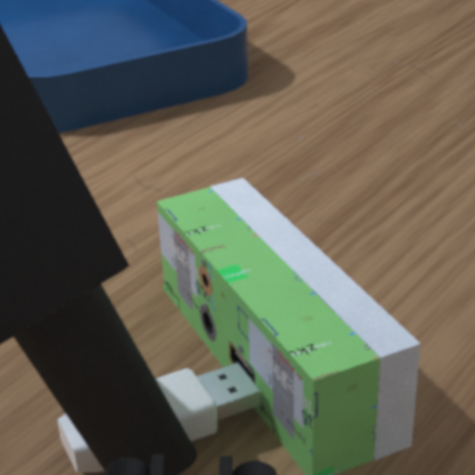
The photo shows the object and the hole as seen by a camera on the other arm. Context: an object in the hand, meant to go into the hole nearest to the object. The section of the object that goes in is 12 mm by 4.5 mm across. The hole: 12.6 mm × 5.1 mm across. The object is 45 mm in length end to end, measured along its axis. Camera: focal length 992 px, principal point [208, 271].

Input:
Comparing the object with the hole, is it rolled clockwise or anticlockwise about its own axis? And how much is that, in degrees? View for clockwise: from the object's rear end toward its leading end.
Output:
0°
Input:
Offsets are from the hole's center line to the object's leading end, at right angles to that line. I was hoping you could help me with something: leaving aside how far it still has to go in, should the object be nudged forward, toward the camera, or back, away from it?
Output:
back
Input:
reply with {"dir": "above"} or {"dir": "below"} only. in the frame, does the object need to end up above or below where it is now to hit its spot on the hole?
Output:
{"dir": "above"}
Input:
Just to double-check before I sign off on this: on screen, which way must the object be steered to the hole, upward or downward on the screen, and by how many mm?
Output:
Upward, 5 mm
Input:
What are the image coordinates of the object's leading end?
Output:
[249, 383]
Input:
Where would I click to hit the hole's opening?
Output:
[241, 365]
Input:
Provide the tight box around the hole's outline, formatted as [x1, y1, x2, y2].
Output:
[230, 343, 253, 388]
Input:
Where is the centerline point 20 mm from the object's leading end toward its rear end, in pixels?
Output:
[171, 410]
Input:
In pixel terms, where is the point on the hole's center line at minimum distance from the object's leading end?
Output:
[237, 367]
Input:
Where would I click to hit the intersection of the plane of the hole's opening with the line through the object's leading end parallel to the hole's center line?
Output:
[253, 382]
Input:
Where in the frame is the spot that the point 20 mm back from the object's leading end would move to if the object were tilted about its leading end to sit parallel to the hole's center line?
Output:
[171, 410]
